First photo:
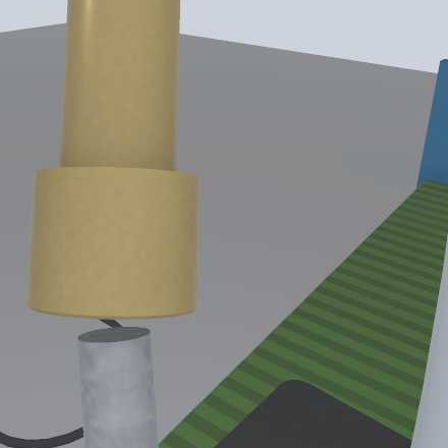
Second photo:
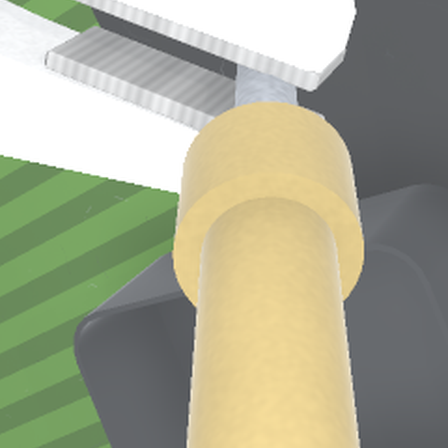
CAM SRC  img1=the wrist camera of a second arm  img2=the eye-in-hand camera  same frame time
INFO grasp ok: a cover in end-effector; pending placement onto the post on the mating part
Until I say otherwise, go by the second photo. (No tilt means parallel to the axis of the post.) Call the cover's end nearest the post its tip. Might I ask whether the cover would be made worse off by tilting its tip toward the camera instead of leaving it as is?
Yes
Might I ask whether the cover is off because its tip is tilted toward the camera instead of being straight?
Yes
